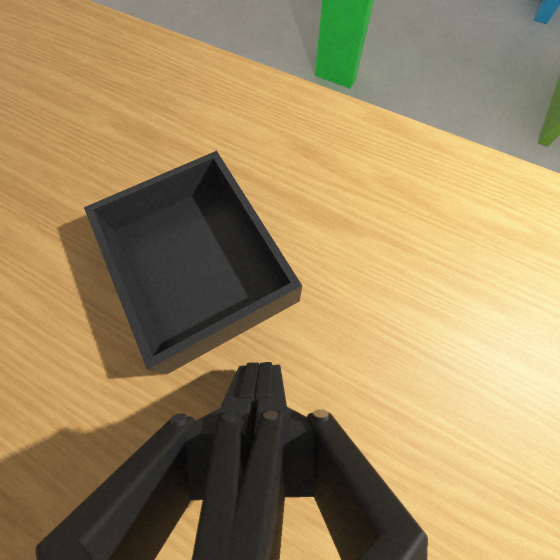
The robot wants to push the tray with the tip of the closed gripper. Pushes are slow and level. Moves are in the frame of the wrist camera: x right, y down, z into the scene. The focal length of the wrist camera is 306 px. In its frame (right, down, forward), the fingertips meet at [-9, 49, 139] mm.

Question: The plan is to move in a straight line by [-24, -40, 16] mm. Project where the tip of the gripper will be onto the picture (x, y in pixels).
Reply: [214, 297]

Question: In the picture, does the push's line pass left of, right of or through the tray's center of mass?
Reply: Through it

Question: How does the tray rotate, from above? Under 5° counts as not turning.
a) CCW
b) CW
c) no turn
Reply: c

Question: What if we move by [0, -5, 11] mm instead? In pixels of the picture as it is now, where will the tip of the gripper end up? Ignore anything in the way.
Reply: [261, 368]
